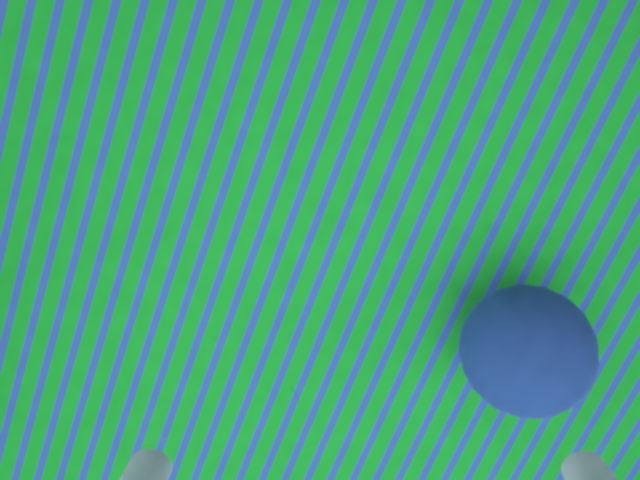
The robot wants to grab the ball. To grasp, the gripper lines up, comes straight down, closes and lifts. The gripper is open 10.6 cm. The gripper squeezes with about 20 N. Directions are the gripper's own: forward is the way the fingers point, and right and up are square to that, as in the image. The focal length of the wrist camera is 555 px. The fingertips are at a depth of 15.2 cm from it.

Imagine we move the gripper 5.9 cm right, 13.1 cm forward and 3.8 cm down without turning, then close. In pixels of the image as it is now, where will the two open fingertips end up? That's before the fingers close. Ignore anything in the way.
[359, 364] and [565, 364]

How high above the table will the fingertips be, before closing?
5.5 cm

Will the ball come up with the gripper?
No.

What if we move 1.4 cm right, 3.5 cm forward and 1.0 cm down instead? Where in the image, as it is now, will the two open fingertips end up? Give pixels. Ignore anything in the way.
[243, 420] and [556, 422]
